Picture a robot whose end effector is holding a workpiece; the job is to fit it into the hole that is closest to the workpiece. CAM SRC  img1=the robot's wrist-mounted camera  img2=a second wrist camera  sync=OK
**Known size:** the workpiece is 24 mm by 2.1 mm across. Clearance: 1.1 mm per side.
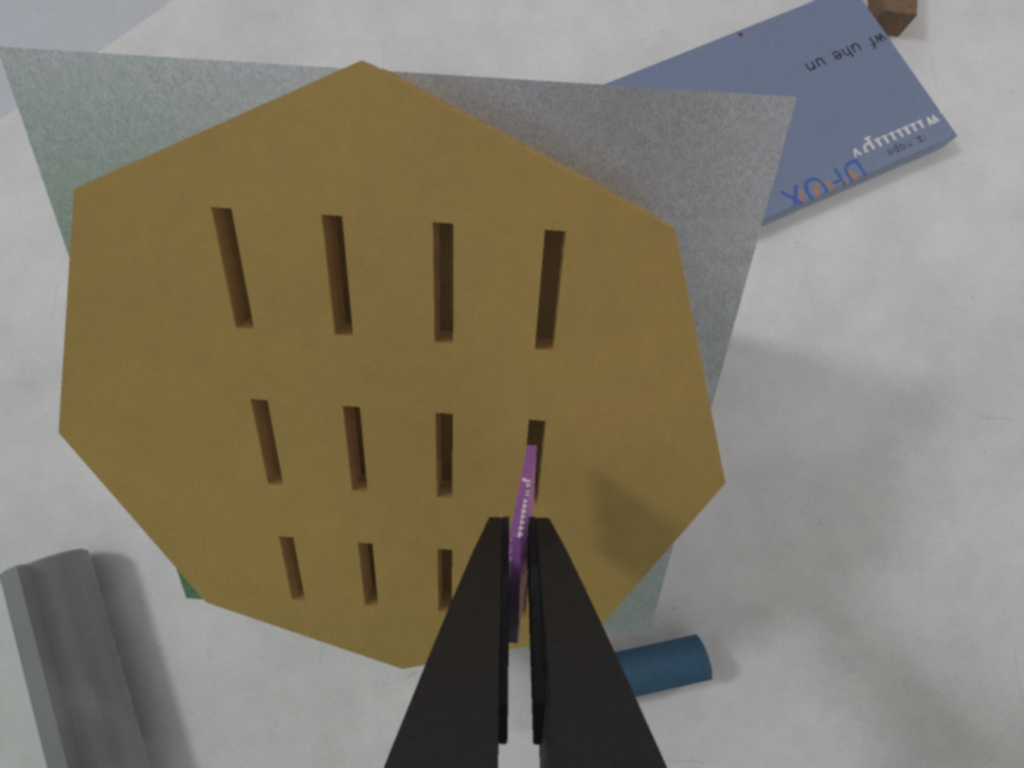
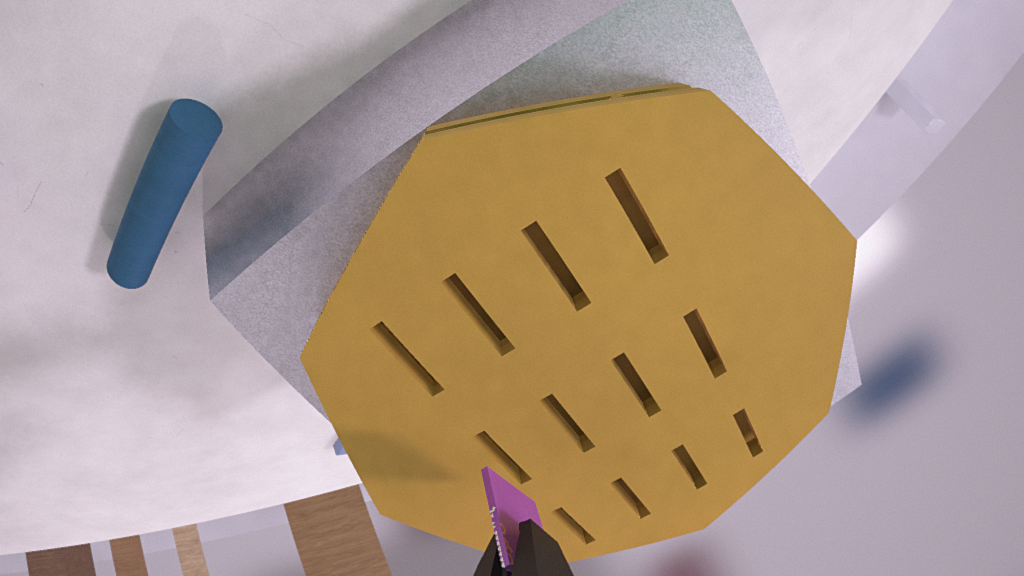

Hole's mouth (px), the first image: (533, 464)
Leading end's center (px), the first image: (529, 490)
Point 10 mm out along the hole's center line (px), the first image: (532, 489)
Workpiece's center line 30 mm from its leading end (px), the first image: (515, 584)
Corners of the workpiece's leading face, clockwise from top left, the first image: (527, 444), (536, 445), (532, 533), (523, 532)
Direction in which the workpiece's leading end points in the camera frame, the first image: [0.12, -0.36, 0.93]
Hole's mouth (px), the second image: (503, 459)
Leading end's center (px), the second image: (509, 486)
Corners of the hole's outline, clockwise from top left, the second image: (472, 436), (484, 430), (532, 478), (520, 484)
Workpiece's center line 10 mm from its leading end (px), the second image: (516, 513)
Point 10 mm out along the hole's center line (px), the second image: (505, 483)
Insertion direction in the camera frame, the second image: [-0.08, -0.45, 0.89]
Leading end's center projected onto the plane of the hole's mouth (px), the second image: (506, 459)
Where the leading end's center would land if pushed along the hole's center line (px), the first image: (530, 462)
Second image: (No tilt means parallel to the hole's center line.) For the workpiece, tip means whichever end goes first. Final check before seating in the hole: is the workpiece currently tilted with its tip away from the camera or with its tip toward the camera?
It is tilted with its tip 3° toward the camera.
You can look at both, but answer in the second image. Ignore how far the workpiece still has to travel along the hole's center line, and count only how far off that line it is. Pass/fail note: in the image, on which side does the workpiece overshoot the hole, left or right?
Right
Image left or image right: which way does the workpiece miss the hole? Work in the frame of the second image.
Image right
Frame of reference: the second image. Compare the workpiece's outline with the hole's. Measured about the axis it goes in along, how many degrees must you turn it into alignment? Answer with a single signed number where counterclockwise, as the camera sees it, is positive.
-2 degrees
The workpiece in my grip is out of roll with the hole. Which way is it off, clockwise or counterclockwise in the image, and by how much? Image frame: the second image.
Counterclockwise, by 2°.
